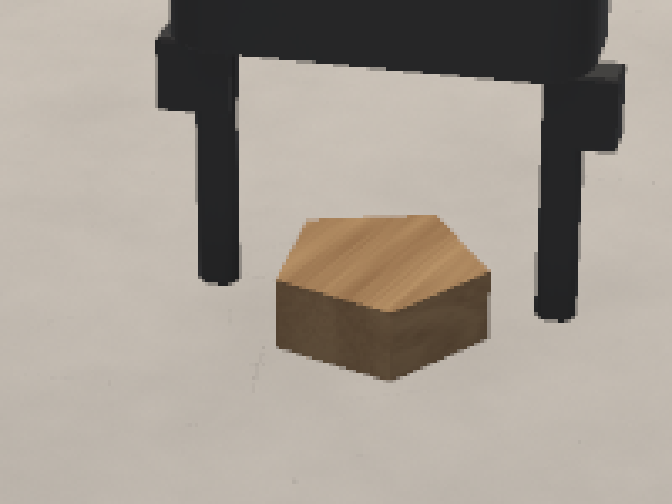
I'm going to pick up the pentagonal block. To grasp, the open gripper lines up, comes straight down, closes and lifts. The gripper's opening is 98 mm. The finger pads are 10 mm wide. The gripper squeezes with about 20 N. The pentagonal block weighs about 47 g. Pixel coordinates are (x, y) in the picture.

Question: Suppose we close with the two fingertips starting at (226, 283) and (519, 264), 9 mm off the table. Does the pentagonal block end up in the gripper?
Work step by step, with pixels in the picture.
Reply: Way in: clear.
The fingers overlap it by 16 mm from their tips.
They meet a corner or a slope.
That's too steep for friction to hold.
Answer: No.
